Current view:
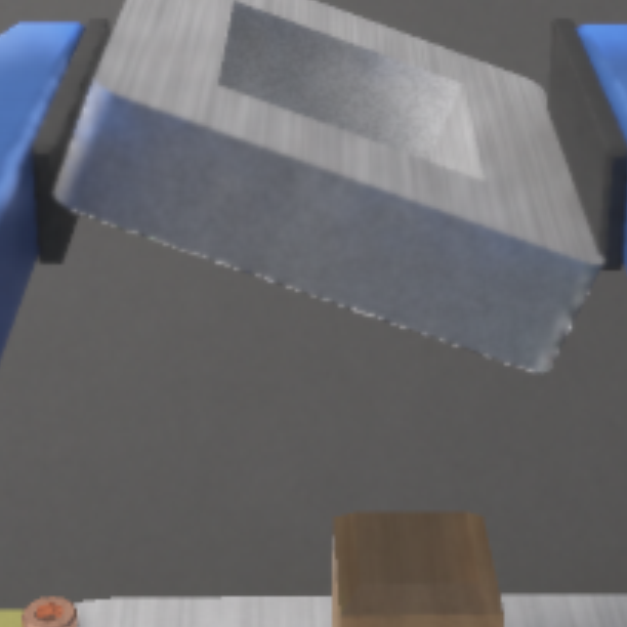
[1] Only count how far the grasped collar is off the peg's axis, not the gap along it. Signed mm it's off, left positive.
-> 10 mm
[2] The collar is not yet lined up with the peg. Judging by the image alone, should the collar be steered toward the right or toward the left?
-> Toward the right
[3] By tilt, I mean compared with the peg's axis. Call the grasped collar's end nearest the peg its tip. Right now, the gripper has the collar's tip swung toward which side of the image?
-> Left
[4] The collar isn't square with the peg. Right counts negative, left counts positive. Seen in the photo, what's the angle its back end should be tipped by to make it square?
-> 21°
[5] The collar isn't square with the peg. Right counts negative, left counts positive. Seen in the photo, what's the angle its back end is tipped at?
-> -21°
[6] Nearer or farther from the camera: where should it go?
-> nearer
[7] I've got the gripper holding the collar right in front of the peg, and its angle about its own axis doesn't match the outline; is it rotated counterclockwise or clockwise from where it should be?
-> It's rotated 2° clockwise from where it should be.
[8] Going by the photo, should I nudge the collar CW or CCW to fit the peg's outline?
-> Nudge it 2° CCW.
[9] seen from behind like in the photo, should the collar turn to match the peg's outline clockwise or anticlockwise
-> anticlockwise
